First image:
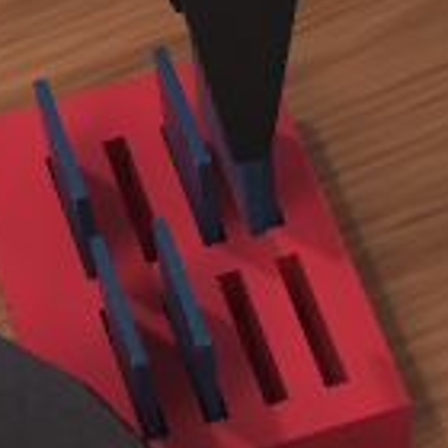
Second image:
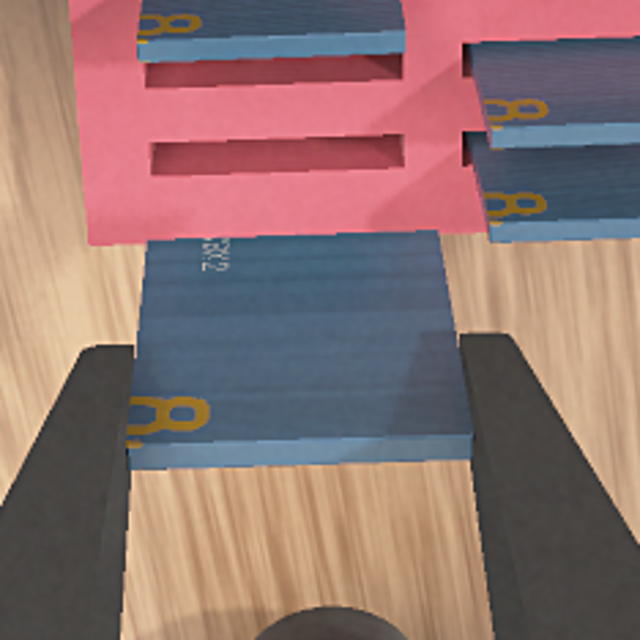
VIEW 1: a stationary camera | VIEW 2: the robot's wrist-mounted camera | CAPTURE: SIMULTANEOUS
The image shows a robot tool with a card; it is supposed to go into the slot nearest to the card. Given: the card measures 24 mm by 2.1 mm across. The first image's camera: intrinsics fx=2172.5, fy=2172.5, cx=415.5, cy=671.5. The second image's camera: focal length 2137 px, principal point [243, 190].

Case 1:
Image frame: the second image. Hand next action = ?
Move the card 0.13 cm to the left. Then slide it straight in.
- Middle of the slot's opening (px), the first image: [252, 336]
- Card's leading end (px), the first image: [231, 171]
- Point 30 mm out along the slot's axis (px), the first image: [238, 217]
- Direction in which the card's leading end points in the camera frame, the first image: [0.00, 0.43, 0.90]
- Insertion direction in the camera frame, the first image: [0.00, 0.43, 0.90]
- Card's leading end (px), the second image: [292, 244]
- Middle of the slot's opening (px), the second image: [273, 67]
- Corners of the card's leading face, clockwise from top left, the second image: [146, 238], [438, 228], [438, 251], [148, 261]
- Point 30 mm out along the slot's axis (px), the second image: [276, 197]
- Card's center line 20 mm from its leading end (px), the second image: [296, 366]
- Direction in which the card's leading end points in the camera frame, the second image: [0.01, -0.43, 0.90]
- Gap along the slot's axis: 3.88 cm
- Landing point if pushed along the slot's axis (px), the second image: [286, 67]
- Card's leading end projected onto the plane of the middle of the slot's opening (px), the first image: [250, 330]
